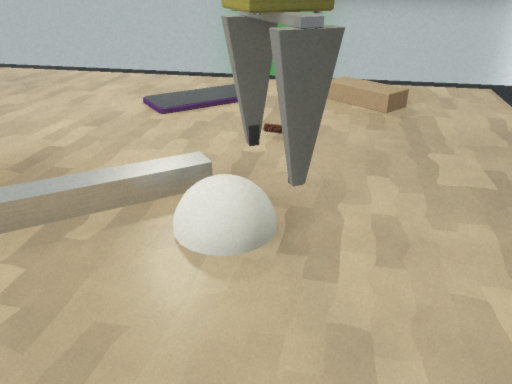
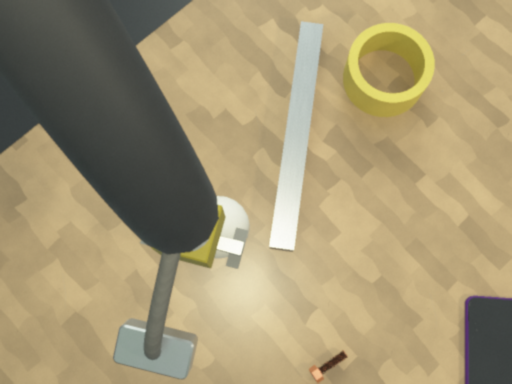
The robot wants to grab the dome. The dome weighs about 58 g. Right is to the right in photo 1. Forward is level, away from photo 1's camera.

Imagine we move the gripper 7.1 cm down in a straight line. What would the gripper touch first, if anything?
The table
